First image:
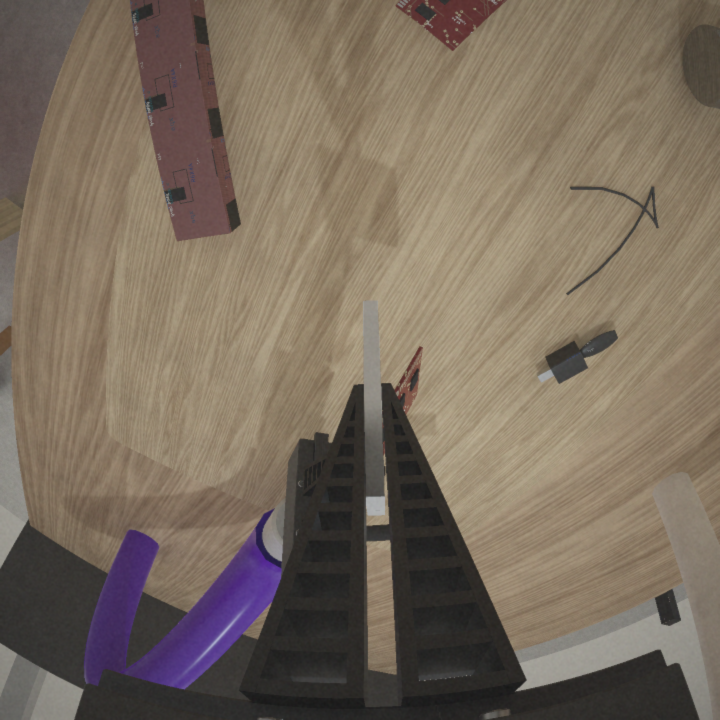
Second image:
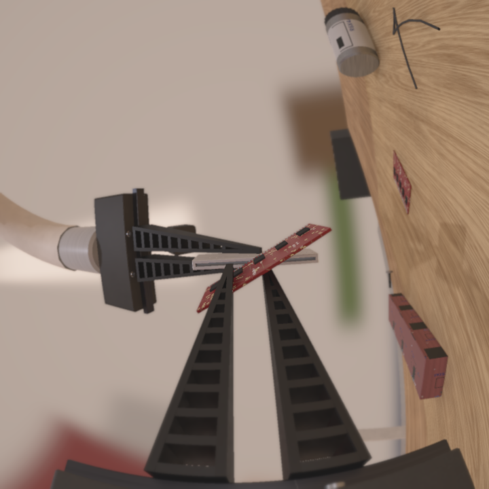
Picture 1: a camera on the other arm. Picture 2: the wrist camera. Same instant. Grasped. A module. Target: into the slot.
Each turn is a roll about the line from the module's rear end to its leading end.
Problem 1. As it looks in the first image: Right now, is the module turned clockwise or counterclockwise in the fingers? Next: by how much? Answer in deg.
29.2° clockwise

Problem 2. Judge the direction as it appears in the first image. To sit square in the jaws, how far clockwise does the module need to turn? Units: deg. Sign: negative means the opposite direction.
-29.2

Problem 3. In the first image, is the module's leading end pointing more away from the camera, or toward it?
toward
